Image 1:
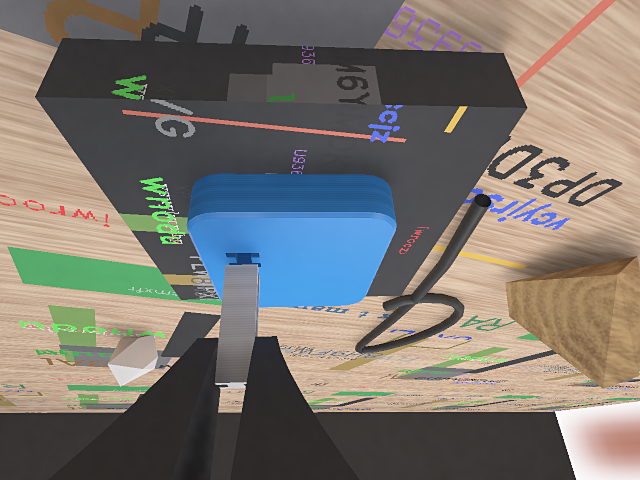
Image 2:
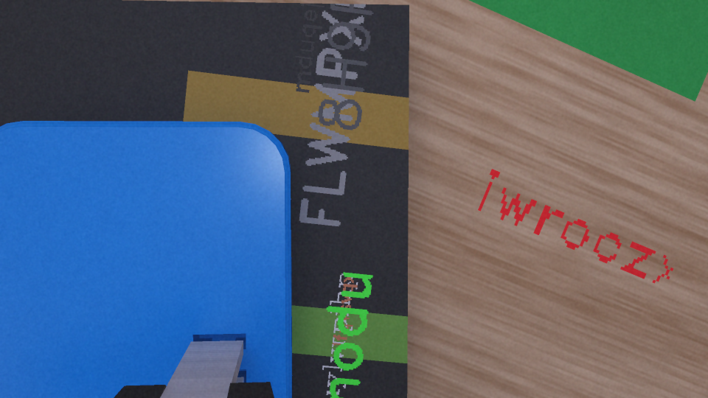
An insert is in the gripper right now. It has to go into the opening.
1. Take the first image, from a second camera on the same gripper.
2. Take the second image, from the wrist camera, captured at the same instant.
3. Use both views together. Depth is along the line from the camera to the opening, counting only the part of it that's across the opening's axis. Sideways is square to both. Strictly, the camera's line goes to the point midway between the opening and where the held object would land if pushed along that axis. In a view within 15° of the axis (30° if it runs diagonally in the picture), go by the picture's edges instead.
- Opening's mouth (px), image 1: [244, 260]
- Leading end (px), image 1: [243, 271]
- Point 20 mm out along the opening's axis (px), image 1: [239, 329]
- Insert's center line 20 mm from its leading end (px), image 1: [238, 342]
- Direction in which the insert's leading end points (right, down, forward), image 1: [-0.04, -0.87, 0.49]
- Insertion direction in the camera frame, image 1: [-0.04, -0.87, 0.49]
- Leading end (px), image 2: [217, 366]
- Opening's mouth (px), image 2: [219, 359]
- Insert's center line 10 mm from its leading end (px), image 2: [210, 386]
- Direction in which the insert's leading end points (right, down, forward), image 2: [-0.08, -0.07, 0.99]
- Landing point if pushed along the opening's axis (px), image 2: [219, 360]
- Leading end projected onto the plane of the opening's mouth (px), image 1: [244, 260]
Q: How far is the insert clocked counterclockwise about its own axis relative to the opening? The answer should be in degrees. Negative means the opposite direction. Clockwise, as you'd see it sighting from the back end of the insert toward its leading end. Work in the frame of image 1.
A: 0.0
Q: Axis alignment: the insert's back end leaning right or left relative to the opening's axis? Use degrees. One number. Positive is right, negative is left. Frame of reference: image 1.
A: 0.0
